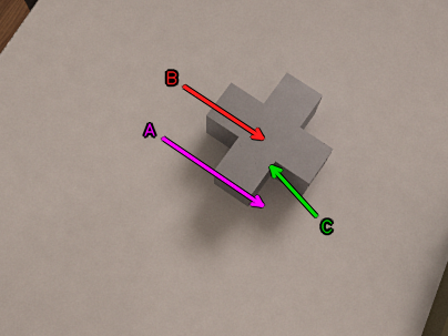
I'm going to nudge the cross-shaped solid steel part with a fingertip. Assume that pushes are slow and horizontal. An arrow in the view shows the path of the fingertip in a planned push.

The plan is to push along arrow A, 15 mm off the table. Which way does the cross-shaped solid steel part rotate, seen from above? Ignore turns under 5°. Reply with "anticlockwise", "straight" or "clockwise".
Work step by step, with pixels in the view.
The push goes from [163, 138] to [261, 205].
In the view, it goes mostly right.
The center of mass is at [267, 140].
The push's line passes below the center of mass.
Pushing right, below the center of mass, turns it counterclockwise.
Answer: anticlockwise
